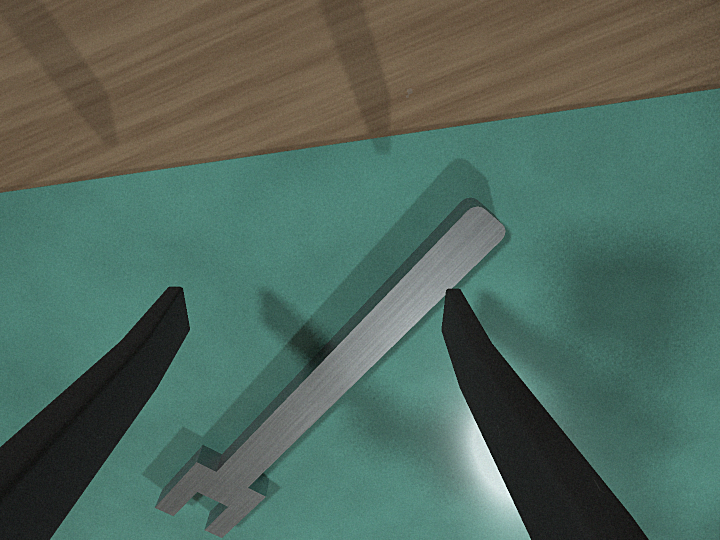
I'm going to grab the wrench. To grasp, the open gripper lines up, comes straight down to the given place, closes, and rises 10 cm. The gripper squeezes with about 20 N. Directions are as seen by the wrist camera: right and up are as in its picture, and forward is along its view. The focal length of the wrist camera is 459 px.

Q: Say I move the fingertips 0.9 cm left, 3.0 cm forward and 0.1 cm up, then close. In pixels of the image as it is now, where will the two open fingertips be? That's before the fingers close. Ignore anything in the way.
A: (194, 299) and (404, 301)

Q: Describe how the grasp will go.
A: A finger hits the wrench on the way in.

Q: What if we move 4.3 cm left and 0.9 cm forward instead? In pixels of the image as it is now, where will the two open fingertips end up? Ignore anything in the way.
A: (59, 307) and (302, 308)

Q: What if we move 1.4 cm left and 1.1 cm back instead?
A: (117, 312) and (398, 314)

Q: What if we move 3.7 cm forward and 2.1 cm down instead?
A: (224, 357) and (425, 358)

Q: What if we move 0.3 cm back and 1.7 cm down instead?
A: (183, 368) and (445, 369)
